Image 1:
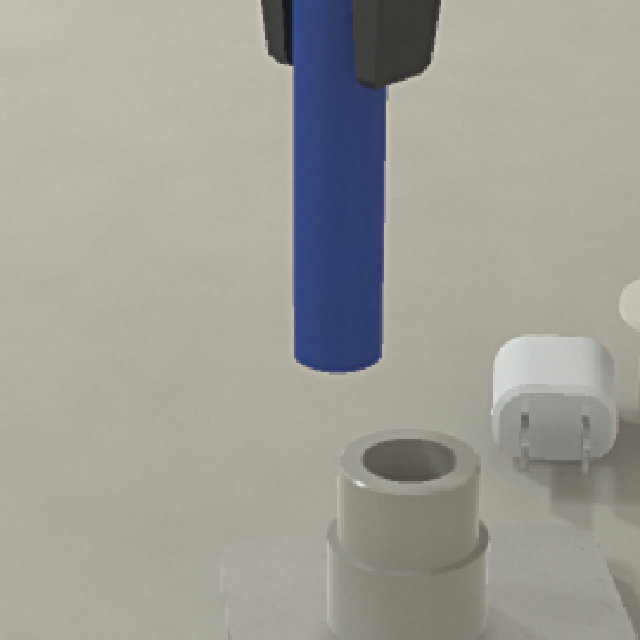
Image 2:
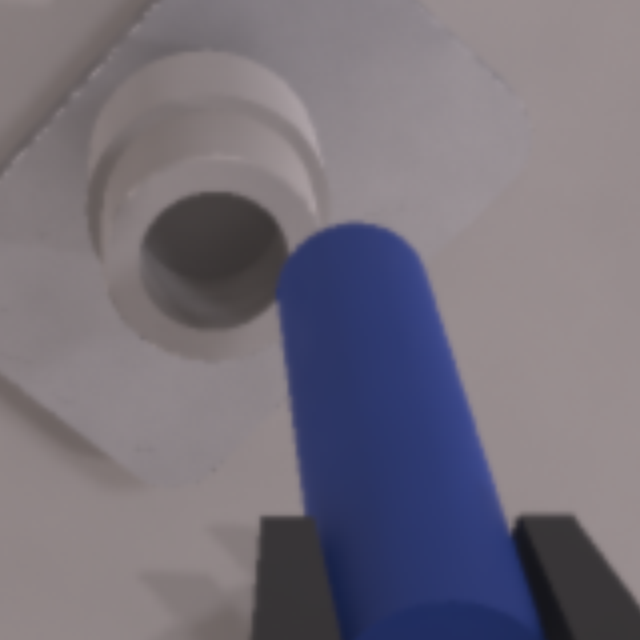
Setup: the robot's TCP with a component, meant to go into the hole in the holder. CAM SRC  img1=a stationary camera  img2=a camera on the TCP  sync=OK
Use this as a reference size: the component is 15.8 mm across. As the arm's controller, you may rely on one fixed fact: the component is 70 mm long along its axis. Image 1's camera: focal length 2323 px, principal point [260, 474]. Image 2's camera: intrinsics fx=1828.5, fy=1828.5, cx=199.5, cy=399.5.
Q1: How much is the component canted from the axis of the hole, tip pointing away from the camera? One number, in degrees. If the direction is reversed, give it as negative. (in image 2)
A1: 1

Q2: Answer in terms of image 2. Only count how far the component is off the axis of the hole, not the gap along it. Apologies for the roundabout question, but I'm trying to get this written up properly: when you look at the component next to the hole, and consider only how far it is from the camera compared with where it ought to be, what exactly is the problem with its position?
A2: It's too close to the camera

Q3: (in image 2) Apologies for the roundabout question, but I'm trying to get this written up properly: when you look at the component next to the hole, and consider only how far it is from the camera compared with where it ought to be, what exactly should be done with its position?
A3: Move it farther from the camera
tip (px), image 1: [337, 353]
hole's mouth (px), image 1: [409, 459]
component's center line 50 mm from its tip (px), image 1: [340, 84]
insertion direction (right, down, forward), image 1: [0.01, 0.88, 0.47]
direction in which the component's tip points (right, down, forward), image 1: [0.01, 0.87, 0.49]
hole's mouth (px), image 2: [214, 262]
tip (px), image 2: [352, 293]
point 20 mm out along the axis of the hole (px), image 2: [222, 338]
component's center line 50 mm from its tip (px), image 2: [408, 544]
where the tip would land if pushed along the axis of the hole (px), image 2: [334, 226]
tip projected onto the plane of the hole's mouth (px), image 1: [337, 444]

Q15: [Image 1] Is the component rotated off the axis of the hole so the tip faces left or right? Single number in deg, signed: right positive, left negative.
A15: 0

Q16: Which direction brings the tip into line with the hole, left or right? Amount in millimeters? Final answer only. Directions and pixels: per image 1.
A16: right, 13.0 mm

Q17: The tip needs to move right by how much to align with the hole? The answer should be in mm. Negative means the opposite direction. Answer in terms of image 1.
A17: 13.0
